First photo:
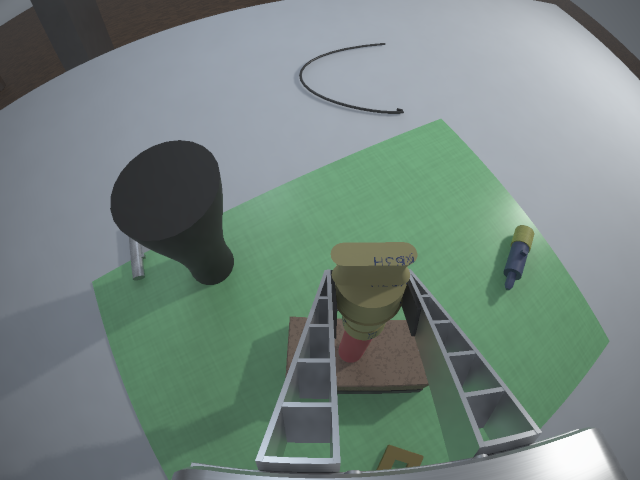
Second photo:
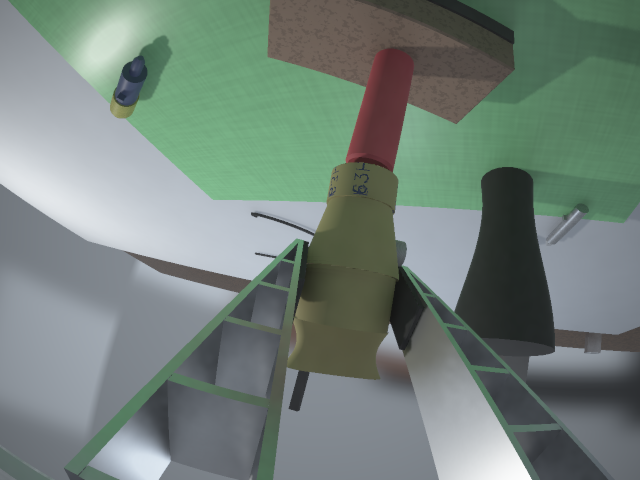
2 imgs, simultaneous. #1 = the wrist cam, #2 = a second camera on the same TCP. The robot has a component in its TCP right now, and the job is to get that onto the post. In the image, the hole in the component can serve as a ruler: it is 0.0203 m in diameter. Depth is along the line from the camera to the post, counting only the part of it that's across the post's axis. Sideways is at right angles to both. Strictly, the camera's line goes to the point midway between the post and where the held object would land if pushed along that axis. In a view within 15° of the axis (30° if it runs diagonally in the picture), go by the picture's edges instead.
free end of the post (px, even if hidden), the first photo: [362, 324]
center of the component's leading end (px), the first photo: [363, 320]
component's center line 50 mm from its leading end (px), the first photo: [369, 283]
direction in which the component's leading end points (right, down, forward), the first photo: [0.06, 0.57, 0.82]
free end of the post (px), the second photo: [368, 168]
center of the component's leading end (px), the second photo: [365, 177]
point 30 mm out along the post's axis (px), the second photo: [350, 238]
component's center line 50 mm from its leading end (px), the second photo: [345, 301]
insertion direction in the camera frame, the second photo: [0.27, -0.94, 0.21]
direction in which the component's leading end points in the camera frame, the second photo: [0.18, -0.97, 0.19]
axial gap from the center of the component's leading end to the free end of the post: 3 mm
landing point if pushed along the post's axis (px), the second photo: [366, 170]
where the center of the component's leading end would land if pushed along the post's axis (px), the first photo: [363, 321]

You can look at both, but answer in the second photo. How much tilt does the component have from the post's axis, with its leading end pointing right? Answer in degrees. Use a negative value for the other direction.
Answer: -6

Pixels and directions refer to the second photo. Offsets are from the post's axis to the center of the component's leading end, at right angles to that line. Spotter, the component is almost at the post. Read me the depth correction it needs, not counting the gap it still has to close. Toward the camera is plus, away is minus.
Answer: +2 mm
